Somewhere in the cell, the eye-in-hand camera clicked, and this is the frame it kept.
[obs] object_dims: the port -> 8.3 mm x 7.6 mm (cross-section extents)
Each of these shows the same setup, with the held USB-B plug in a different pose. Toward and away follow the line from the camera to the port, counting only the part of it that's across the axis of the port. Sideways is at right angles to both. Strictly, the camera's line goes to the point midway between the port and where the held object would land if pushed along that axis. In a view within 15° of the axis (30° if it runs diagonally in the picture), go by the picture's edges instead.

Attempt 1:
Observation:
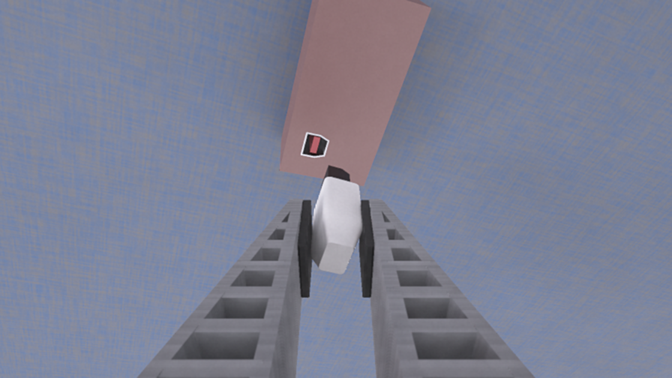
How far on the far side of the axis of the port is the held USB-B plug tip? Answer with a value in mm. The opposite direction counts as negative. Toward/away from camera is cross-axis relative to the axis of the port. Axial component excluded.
1.0
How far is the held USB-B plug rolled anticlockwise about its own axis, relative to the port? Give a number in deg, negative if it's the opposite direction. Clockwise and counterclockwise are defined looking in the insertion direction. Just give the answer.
-1
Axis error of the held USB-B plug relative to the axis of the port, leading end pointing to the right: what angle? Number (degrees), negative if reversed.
5
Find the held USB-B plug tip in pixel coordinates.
(335, 178)
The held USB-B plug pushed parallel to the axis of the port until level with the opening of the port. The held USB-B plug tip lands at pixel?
(330, 146)
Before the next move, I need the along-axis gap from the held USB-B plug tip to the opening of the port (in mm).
20.7

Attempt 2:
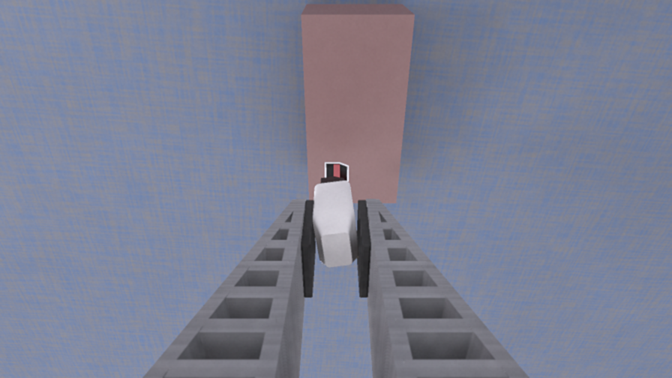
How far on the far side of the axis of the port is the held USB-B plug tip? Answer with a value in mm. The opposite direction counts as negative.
-4.1
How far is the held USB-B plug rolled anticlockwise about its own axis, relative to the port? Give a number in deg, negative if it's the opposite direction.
7
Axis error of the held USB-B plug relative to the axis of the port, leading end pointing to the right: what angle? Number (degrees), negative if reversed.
-1
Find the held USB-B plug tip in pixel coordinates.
(333, 187)
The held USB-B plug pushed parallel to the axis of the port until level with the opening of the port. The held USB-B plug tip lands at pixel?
(334, 163)
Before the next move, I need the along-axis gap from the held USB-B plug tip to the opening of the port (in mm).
16.4

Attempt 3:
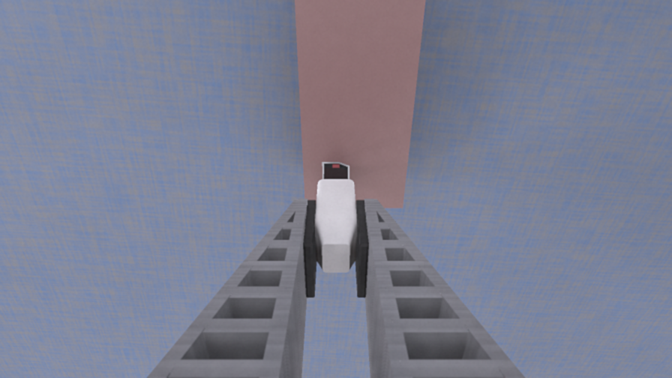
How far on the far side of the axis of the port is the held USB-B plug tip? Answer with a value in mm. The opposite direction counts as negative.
0.0
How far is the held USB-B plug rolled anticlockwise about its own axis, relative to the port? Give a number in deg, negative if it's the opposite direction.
0
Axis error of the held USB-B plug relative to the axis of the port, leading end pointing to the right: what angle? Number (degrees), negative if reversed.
0
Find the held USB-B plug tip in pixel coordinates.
(336, 178)
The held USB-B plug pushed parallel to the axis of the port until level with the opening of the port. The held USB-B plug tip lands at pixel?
(336, 174)
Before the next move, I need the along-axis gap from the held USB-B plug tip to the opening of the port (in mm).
2.2

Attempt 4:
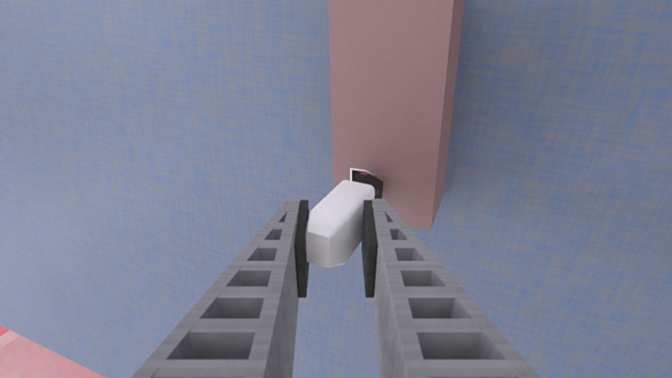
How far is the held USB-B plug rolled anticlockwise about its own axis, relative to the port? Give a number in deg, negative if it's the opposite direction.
-2
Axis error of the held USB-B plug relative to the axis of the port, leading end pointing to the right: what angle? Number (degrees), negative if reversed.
2
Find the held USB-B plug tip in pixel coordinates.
(371, 187)
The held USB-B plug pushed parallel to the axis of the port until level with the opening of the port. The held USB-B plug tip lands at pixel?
(373, 185)
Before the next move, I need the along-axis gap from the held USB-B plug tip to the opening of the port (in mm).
1.4

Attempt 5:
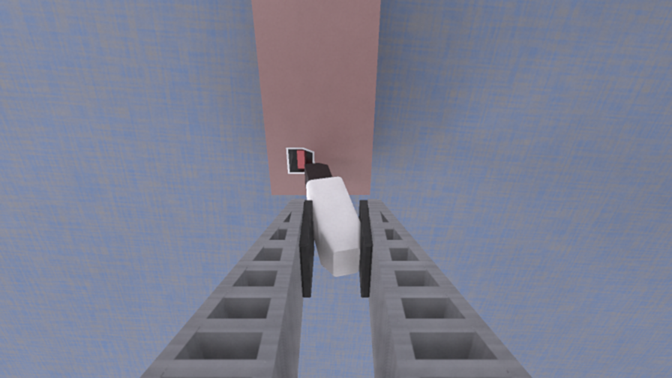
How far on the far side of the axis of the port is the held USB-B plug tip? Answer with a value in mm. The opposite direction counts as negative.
1.2
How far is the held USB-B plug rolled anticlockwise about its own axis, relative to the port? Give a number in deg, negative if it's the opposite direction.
0
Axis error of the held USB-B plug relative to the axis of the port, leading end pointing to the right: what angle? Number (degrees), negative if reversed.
-14
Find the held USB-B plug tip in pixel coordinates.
(316, 173)
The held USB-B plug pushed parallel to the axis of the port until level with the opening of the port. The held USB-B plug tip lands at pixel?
(316, 166)
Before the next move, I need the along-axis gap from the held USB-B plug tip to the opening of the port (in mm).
4.4

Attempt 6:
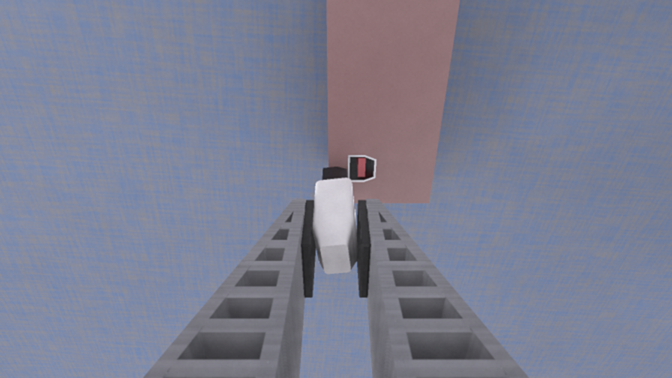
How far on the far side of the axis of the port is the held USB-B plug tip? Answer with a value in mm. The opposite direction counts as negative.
2.4
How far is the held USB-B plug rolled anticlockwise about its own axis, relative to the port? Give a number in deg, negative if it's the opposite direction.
7
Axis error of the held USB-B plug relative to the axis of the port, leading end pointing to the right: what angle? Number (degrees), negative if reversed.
0
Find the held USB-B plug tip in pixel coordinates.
(336, 177)
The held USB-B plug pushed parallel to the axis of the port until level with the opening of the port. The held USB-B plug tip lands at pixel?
(336, 176)
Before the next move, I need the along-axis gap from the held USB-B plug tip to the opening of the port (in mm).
0.2

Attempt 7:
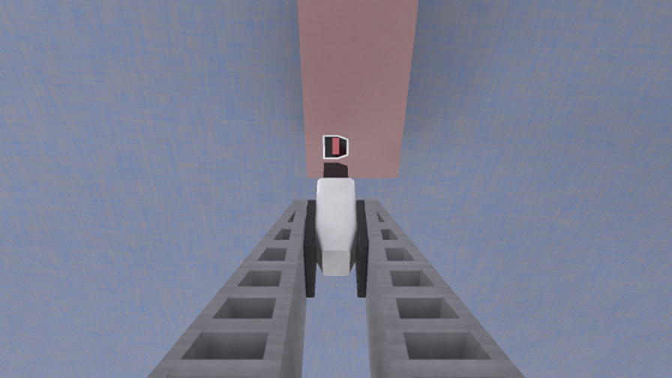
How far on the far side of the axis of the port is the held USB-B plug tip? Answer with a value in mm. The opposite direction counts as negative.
0.0
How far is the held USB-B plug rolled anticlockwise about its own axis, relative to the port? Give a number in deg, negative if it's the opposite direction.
0
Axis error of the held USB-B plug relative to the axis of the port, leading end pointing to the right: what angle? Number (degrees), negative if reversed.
0
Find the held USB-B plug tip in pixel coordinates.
(335, 172)
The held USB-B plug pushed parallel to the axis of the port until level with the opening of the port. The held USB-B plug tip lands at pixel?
(335, 147)
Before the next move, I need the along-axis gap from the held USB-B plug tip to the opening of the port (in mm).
15.3

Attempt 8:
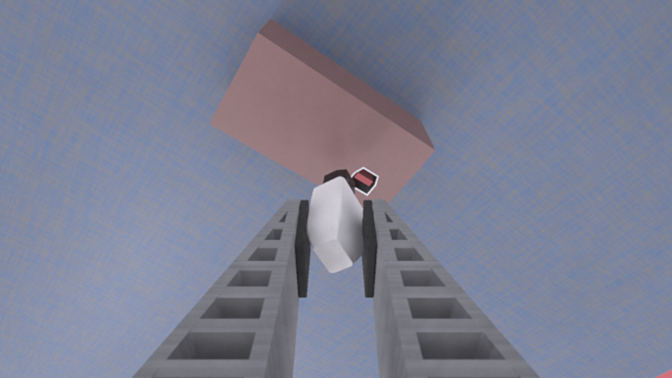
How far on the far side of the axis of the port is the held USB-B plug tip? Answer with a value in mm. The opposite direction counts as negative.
-6.3
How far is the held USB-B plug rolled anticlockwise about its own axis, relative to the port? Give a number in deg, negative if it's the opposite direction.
-27
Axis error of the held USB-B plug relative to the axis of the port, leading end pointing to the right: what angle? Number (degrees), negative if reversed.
3
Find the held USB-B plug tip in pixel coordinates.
(340, 180)
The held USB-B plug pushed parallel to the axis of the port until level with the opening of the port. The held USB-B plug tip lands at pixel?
(340, 166)
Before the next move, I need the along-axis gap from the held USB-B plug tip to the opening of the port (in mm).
9.6
